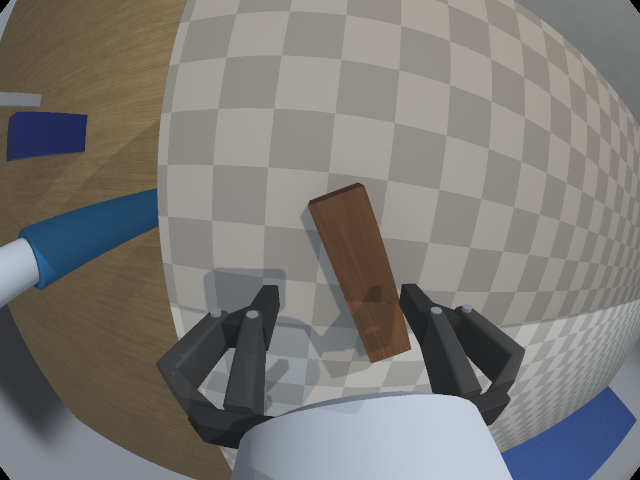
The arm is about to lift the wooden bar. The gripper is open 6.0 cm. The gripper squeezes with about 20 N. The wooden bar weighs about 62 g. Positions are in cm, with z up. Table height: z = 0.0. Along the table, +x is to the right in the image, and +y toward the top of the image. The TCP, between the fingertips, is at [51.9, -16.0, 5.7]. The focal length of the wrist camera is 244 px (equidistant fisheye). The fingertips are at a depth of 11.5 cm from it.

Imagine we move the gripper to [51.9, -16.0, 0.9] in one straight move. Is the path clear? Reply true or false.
false

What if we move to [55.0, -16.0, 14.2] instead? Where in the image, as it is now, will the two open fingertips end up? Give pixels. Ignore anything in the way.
[369, 479] and [554, 414]

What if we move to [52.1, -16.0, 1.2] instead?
[292, 261] and [382, 260]

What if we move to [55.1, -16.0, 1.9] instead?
[339, 265] and [427, 263]

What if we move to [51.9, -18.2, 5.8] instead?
[282, 333] and [394, 331]

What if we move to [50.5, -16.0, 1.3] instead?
[267, 261] and [359, 261]

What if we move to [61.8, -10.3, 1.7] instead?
[444, 178] and [510, 186]

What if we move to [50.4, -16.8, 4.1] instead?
[258, 293] and [365, 294]

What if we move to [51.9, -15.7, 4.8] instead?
[281, 283] and [395, 282]
